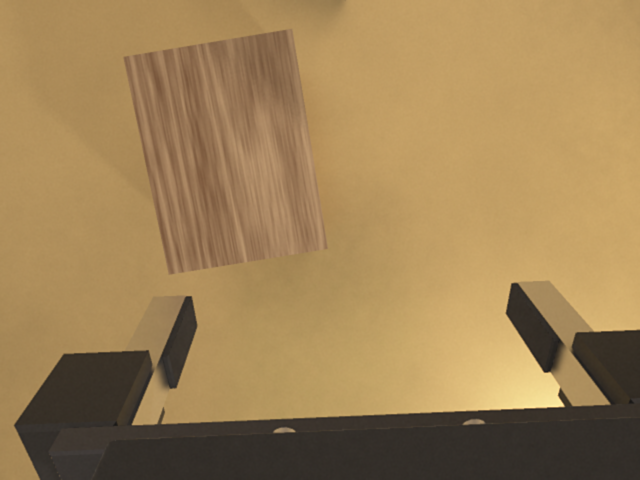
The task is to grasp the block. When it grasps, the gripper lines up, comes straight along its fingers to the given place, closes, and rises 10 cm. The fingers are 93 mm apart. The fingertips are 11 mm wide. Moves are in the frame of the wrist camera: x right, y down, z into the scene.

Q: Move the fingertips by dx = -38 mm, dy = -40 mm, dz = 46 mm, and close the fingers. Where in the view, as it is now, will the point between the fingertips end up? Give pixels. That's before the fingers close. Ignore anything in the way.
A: [248, 188]

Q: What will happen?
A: It's held firmly, and lifts cleanly.
